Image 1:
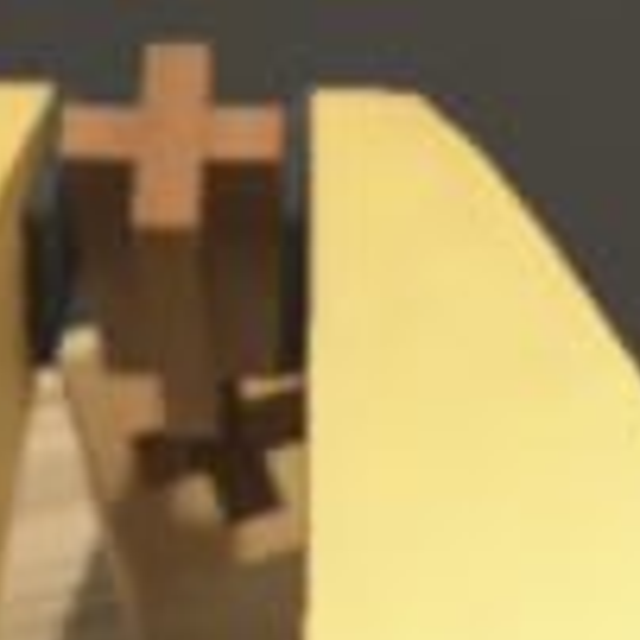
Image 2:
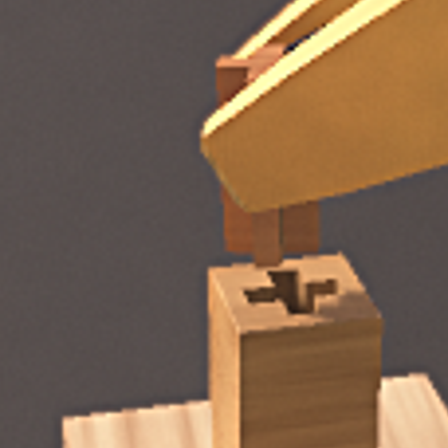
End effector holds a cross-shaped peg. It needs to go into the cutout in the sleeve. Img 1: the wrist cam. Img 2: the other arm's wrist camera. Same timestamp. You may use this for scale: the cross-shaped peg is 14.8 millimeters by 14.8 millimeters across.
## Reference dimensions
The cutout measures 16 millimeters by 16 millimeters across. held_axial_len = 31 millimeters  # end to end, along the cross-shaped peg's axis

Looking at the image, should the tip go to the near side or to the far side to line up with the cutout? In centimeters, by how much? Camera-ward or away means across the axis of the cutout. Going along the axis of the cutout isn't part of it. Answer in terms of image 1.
near side, 0.3 cm
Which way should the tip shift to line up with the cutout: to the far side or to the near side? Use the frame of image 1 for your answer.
near side
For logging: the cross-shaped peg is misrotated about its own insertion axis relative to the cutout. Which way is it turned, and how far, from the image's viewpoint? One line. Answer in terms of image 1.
clockwise 20.4 degrees
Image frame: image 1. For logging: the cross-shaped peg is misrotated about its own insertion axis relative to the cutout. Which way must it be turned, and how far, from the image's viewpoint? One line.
counterclockwise 20.4 degrees
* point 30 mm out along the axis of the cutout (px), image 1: (212, 260)
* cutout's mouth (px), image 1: (226, 436)
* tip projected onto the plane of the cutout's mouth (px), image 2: (273, 296)
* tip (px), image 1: (196, 355)
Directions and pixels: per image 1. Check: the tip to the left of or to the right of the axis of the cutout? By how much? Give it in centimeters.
left, 0.2 cm
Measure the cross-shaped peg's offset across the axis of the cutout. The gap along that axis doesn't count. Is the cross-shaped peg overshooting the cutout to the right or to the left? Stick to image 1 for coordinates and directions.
left
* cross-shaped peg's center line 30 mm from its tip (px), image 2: (266, 70)
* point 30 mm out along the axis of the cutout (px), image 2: (294, 119)
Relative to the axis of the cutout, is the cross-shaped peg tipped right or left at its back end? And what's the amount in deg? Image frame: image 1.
left, 0.5°
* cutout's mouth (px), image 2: (293, 291)
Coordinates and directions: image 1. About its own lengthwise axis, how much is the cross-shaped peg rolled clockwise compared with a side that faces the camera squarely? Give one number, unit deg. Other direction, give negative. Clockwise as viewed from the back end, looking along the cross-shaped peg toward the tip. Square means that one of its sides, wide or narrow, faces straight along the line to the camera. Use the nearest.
8.7
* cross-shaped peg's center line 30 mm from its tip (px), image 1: (172, 142)
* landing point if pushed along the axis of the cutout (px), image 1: (201, 402)
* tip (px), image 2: (273, 247)
